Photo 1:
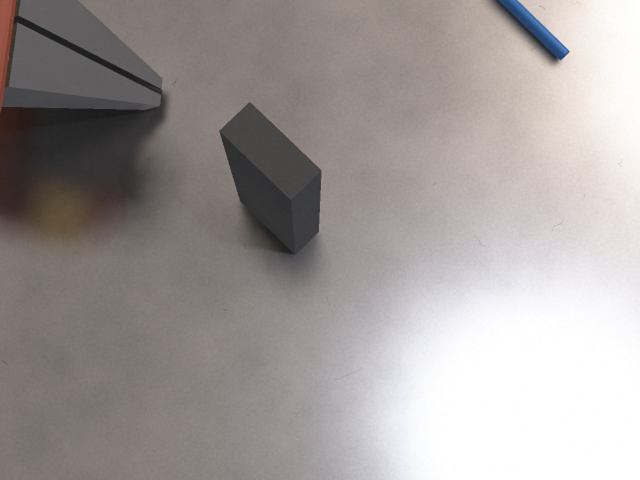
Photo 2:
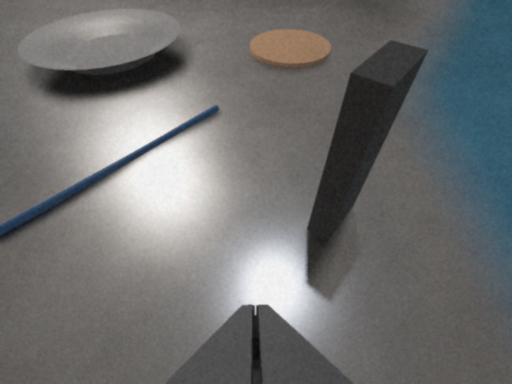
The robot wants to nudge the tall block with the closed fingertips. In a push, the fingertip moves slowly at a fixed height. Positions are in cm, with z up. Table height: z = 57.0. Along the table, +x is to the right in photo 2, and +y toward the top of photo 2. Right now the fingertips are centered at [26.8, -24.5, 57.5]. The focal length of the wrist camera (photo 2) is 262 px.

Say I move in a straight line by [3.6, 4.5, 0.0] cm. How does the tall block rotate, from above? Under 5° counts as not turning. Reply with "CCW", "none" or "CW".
none

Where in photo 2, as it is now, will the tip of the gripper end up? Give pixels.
[320, 227]

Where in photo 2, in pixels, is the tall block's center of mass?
[352, 162]
